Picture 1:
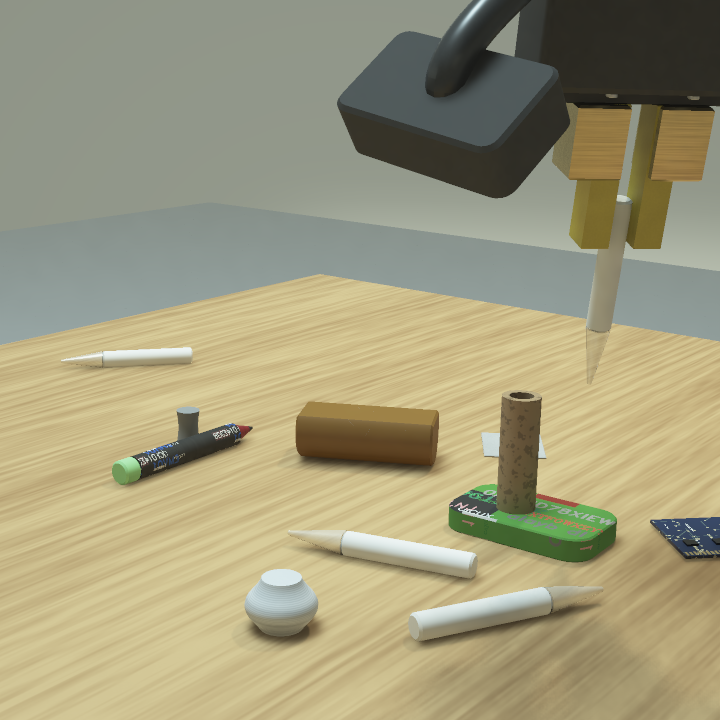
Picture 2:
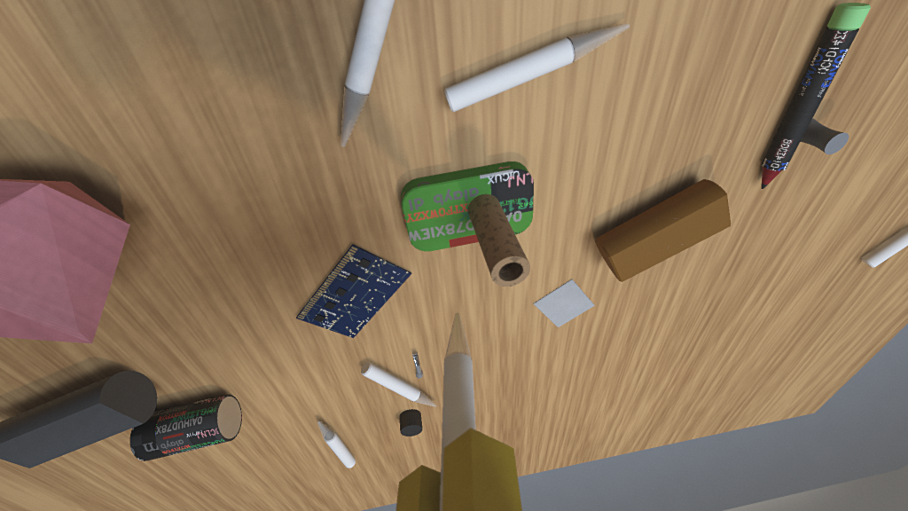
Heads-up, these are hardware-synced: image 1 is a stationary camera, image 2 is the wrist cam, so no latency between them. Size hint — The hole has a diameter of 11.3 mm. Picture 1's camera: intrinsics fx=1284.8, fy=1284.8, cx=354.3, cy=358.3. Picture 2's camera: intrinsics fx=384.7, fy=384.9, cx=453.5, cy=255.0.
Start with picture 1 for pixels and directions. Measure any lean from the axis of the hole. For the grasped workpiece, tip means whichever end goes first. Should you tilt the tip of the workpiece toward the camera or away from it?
toward
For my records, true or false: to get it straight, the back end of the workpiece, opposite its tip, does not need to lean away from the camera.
False
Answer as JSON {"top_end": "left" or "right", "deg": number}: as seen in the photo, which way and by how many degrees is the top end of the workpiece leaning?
{"top_end": "right", "deg": 4.6}
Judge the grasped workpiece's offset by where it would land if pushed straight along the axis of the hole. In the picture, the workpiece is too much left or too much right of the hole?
Too much right
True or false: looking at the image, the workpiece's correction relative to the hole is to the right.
False
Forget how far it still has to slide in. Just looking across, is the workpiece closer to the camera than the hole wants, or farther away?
closer
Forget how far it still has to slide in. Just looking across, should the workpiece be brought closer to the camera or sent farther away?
farther away
